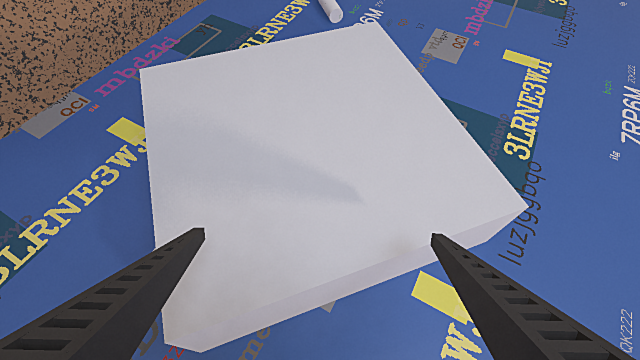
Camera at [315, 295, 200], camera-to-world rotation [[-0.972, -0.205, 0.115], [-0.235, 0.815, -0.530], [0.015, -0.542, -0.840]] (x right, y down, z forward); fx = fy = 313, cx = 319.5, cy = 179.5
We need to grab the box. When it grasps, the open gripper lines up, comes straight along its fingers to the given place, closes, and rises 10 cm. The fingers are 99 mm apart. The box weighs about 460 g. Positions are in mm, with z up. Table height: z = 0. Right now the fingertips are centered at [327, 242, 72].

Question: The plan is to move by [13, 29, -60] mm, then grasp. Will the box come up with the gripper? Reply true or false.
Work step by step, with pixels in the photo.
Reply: Open fingertips: [192, 318] and [370, 322]
Their height above the table: 12 mm
Way in: a finger hits the box at [186, 323].
Answer: false

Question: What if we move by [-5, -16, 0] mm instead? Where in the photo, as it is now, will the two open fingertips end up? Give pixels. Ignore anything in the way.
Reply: [229, 205] and [443, 210]

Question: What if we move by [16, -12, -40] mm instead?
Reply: [208, 235] and [381, 240]

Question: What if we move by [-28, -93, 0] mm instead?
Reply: [317, 100] and [486, 105]

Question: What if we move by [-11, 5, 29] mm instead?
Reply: [201, 220] and [487, 227]
